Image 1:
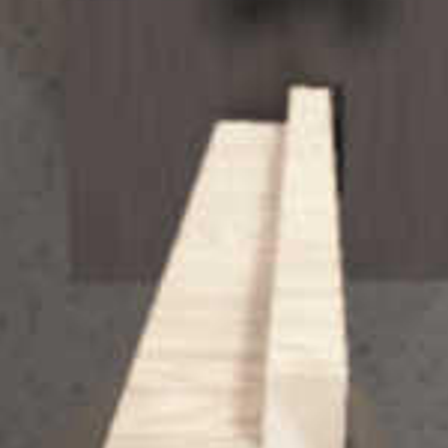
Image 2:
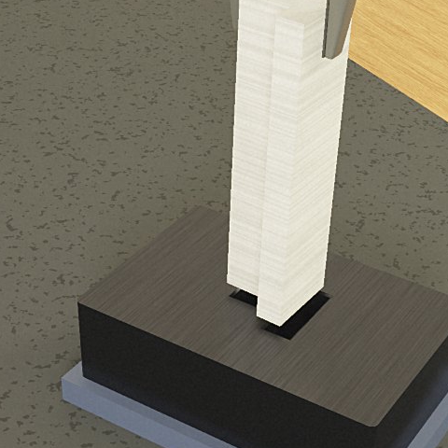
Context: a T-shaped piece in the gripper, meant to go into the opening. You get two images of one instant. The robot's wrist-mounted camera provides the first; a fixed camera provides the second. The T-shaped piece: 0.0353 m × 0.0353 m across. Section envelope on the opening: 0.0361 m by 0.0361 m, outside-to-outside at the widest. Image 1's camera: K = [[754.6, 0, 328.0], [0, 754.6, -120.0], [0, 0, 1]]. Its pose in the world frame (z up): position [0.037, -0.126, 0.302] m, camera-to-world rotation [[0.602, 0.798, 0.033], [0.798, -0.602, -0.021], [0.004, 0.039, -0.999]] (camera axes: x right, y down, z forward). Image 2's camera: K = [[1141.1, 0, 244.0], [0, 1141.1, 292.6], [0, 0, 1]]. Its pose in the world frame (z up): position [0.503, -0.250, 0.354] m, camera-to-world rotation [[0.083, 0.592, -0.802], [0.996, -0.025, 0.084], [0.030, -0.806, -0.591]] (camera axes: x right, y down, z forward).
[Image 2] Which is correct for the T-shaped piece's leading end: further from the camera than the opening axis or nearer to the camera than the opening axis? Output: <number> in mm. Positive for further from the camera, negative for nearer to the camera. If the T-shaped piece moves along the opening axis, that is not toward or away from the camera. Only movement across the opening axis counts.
3.1
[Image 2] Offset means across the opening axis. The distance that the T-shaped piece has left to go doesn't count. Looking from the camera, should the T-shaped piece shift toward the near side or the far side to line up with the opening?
Near side
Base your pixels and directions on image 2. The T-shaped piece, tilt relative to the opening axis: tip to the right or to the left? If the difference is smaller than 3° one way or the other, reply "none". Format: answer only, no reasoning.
none
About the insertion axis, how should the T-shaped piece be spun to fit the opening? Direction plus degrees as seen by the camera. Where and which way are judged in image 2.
CCW 2.3°
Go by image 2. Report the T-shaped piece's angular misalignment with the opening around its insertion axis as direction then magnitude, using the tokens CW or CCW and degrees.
CW 2.3
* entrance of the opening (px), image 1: (285, 140)
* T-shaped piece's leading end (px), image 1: (272, 141)
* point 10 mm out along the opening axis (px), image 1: (284, 152)
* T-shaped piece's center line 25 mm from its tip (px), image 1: (267, 174)
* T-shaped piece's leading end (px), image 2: (267, 290)
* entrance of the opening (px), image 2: (274, 302)
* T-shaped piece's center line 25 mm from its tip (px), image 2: (271, 243)
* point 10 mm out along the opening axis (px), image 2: (275, 284)
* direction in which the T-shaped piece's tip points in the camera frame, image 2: [-0.04, 0.80, 0.60]
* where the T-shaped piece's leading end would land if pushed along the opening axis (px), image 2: (267, 297)
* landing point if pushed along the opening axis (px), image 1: (273, 137)
